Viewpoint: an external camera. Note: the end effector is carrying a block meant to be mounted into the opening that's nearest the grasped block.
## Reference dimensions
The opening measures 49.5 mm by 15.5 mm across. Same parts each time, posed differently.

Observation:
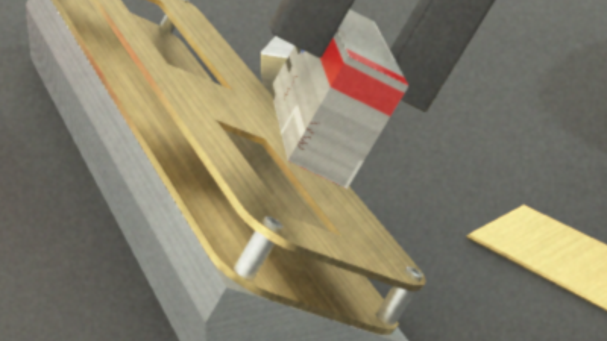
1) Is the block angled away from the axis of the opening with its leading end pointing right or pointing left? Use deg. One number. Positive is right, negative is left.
0.2

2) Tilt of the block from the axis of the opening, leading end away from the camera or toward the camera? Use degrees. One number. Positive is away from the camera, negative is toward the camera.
2.0

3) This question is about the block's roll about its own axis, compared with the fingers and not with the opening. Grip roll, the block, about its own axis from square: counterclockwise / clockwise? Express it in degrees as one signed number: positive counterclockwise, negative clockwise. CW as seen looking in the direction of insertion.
0.0

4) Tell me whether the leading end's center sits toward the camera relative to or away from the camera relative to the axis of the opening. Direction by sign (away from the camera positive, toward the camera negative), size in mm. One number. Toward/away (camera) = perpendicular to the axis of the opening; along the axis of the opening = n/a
-2

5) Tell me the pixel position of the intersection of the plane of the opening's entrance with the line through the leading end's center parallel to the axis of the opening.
(279, 180)

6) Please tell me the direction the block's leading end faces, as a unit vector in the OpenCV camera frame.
[-0.46, 0.83, 0.33]

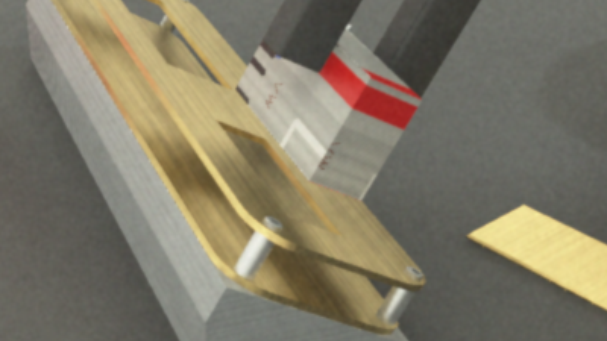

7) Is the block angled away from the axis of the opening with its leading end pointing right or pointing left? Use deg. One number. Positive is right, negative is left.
0.0

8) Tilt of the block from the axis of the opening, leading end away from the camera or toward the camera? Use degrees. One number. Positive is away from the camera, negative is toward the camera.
0.0

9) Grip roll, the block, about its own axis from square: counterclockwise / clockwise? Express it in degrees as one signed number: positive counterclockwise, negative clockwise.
0.0

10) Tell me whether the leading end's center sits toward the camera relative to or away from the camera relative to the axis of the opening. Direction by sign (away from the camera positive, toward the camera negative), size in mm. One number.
0

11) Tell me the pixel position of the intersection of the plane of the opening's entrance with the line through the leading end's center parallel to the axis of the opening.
(275, 174)

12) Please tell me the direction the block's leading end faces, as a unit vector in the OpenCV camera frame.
[-0.47, 0.83, 0.29]

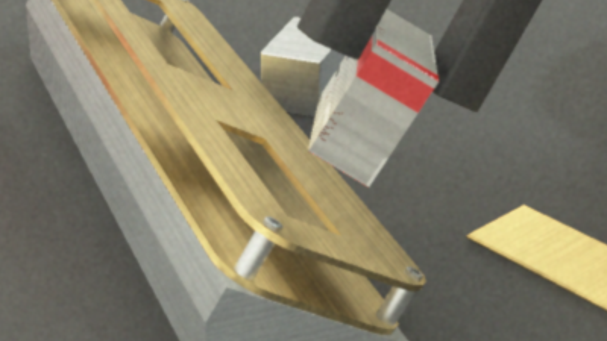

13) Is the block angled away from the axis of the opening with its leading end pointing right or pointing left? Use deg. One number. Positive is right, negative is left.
-2.0

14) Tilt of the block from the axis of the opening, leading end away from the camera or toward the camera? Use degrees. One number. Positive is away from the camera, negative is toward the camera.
1.0

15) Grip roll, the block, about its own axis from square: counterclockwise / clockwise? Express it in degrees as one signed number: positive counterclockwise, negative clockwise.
-28.4

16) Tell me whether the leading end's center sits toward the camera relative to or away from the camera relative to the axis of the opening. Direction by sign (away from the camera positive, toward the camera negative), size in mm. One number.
-12

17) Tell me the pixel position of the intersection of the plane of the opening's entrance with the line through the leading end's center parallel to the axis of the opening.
(302, 206)

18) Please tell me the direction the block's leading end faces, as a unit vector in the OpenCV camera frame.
[-0.49, 0.81, 0.31]

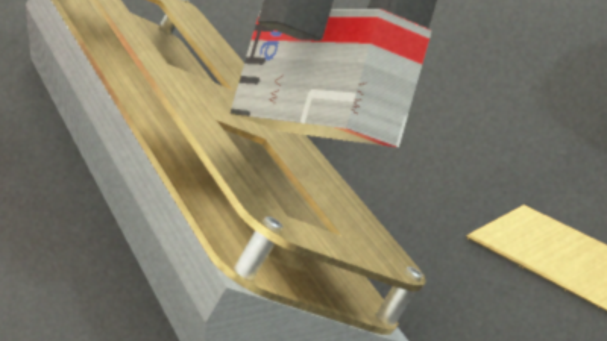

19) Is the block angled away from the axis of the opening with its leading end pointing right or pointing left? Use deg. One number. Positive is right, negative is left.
14.1

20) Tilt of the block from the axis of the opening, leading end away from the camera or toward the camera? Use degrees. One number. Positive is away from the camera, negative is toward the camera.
-18.8

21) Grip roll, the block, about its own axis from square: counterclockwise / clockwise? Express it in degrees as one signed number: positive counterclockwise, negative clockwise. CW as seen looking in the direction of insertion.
0.0

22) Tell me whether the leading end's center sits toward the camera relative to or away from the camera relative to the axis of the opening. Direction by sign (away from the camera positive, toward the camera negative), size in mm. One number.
-6

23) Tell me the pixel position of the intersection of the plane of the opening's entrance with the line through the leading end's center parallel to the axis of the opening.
(277, 184)

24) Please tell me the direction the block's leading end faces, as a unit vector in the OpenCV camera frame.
[-0.28, 0.96, -0.04]

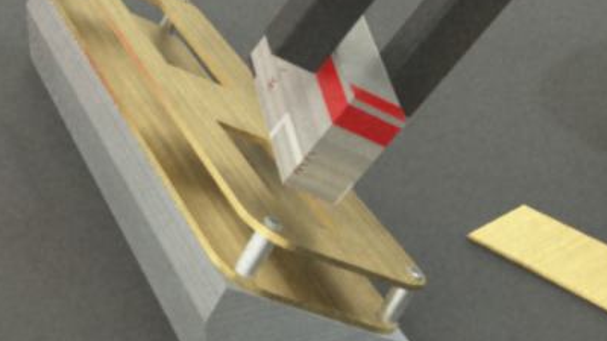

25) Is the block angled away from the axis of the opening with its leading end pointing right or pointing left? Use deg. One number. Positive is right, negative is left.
-8.0

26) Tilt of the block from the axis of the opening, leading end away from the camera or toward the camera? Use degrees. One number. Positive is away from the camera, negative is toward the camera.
11.9

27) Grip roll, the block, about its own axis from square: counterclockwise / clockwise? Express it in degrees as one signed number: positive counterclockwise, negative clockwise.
-1.1

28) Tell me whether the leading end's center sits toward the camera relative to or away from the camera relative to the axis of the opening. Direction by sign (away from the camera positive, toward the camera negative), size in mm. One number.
2

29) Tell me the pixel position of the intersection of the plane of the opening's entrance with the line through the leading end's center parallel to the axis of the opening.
(267, 166)

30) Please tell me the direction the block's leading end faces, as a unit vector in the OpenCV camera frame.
[-0.53, 0.69, 0.49]
